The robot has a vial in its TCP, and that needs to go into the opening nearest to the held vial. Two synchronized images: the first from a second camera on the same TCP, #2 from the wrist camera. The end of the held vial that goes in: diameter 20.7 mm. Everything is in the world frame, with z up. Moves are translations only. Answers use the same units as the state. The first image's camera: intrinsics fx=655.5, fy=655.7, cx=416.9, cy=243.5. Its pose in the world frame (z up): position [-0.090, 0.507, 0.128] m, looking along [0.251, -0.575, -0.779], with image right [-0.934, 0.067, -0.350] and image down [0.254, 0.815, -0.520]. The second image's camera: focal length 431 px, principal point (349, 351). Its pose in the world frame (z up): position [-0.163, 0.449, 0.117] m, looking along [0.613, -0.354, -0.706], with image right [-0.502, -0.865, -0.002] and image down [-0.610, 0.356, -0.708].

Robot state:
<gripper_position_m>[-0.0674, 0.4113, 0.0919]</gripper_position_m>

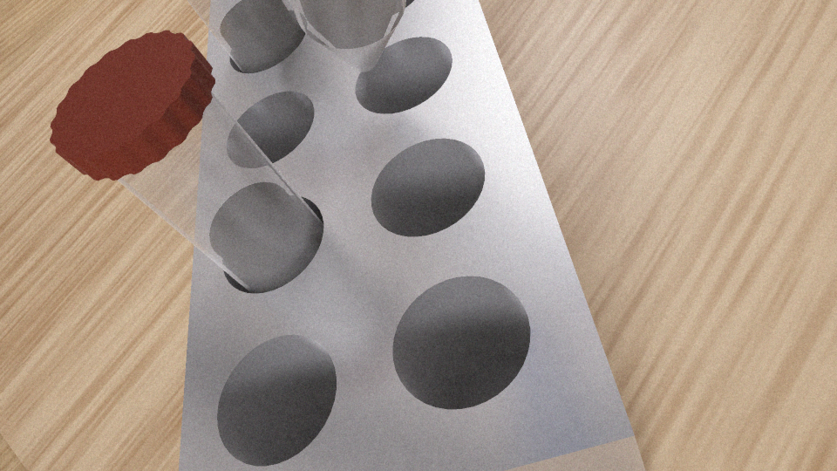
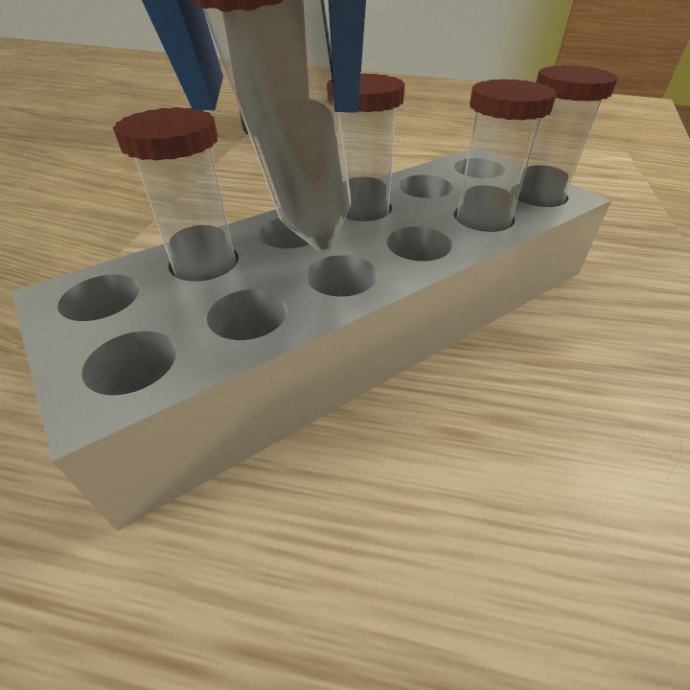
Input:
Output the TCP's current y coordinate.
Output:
0.4113
